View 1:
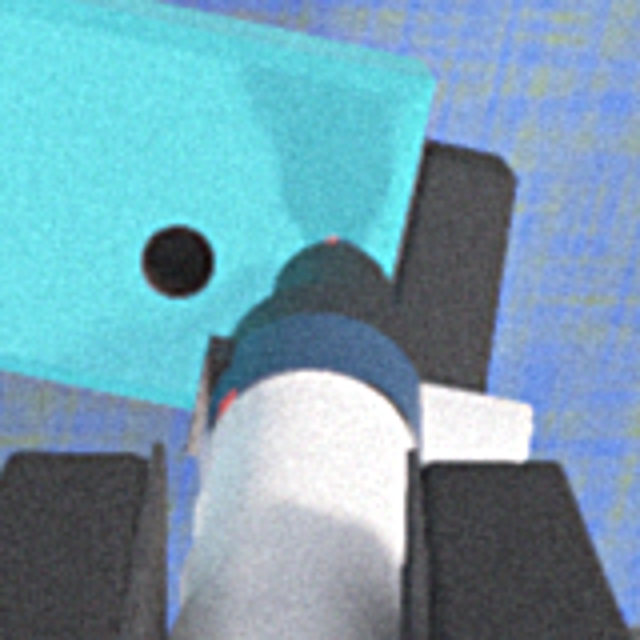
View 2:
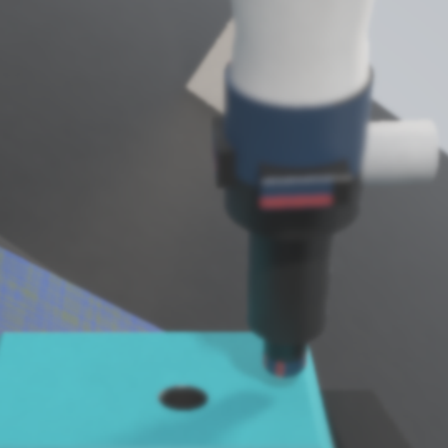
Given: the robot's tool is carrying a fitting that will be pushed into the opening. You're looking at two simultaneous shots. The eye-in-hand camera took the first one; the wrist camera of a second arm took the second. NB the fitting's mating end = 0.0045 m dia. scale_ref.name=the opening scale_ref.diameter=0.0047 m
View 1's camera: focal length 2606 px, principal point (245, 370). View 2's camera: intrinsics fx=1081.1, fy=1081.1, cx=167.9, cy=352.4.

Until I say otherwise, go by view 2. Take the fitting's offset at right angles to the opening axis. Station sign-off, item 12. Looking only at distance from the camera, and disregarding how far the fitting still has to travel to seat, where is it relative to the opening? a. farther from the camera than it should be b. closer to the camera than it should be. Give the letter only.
a

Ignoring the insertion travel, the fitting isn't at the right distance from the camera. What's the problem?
It's too far from the camera.

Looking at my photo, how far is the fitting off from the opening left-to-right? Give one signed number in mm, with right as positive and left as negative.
+10.0 mm

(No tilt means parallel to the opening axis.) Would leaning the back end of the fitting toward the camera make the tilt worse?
Yes
